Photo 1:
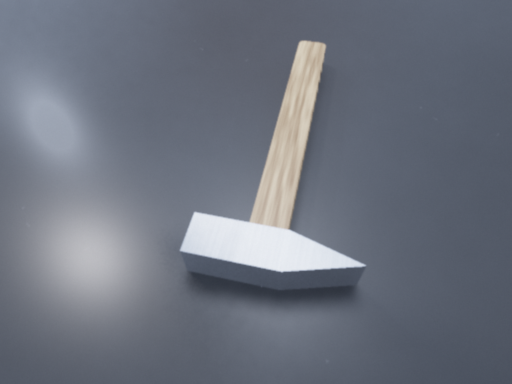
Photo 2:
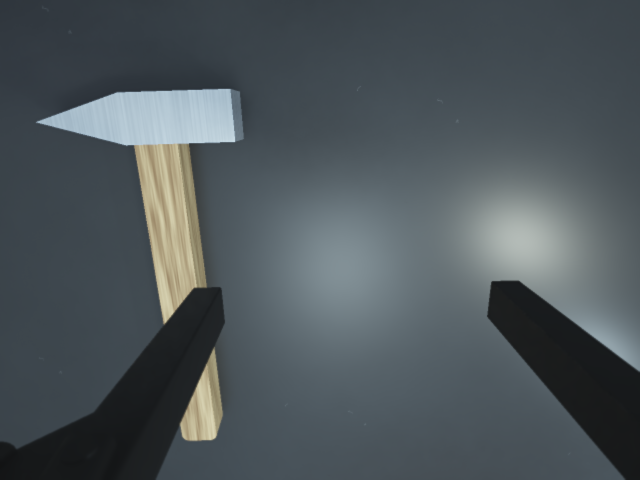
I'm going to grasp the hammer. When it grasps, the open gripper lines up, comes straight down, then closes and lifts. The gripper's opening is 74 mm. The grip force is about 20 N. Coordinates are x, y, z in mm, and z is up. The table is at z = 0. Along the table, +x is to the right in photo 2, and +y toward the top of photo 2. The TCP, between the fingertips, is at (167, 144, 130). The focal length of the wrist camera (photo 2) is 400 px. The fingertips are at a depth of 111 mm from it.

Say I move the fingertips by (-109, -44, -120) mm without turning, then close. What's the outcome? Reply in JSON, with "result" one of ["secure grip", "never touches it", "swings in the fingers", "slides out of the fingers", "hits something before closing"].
{"result": "swings in the fingers"}

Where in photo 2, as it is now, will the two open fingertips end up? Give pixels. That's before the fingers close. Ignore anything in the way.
(89, 281) and (213, 278)

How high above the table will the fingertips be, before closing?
9 mm

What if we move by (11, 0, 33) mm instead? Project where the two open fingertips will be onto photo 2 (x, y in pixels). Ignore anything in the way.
(243, 380) and (613, 372)

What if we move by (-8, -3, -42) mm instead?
(227, 263) and (422, 259)

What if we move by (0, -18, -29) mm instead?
(245, 315) and (449, 310)

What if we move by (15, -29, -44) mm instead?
(289, 319) and (471, 315)

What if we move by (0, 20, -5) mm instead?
(221, 231) and (491, 225)

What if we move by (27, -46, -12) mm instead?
(321, 409) and (537, 404)

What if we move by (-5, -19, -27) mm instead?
(229, 320) and (437, 315)

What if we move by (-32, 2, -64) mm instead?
(180, 235) and (353, 231)
